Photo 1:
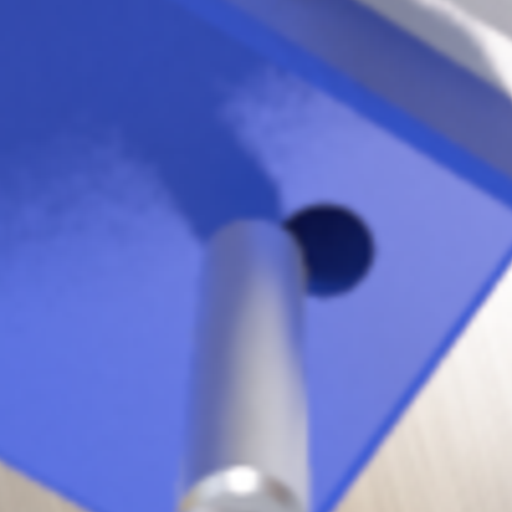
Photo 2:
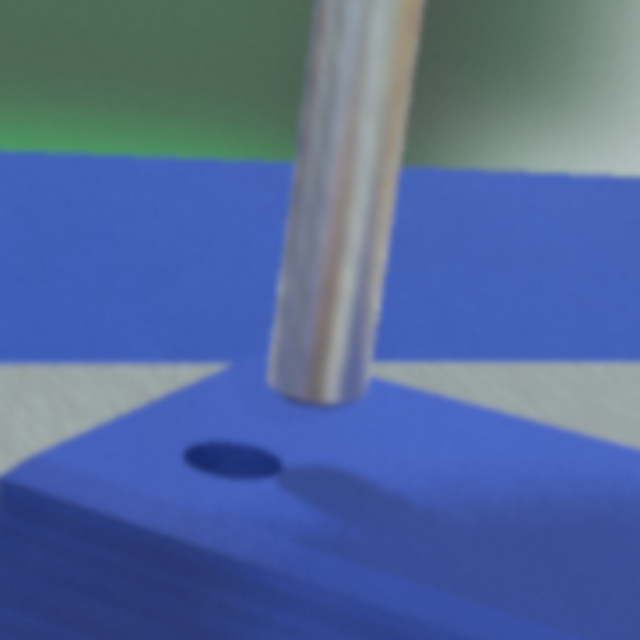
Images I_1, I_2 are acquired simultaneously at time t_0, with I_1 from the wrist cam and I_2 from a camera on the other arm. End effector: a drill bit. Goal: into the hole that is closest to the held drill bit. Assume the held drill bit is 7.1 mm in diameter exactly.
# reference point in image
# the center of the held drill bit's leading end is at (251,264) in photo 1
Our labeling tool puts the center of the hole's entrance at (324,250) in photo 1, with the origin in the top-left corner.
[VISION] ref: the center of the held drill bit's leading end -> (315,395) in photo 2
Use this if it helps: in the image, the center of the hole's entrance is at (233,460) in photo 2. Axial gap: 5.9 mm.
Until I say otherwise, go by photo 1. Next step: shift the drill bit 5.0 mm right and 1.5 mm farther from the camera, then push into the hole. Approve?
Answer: Yes. It's already straight, so go ahead.

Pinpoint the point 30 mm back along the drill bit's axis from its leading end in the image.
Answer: (243,474)

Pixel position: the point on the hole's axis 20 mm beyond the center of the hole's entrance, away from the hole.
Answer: (331,372)

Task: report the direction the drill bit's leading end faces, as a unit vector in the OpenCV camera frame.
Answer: [0.01, -0.28, 0.96]

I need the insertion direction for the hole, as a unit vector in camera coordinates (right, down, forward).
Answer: [0.01, -0.28, 0.96]

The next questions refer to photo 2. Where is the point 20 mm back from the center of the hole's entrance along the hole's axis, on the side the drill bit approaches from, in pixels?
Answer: (265,188)

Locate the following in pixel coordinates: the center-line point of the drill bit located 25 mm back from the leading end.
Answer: (363,38)

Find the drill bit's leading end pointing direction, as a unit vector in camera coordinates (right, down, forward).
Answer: [-0.11, 0.95, 0.29]

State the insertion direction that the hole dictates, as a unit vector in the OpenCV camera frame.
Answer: [-0.11, 0.95, 0.29]

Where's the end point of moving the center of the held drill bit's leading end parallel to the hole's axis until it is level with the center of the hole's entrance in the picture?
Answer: (304,473)

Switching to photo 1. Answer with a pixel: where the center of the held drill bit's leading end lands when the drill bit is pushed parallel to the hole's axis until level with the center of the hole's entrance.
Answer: (252,232)

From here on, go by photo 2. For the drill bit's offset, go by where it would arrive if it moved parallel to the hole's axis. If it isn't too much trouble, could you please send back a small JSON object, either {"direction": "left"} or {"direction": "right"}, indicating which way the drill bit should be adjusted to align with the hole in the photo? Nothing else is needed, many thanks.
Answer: {"direction": "left"}

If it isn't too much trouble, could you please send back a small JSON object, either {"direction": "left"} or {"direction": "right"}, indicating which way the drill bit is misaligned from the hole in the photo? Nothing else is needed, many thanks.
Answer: {"direction": "right"}
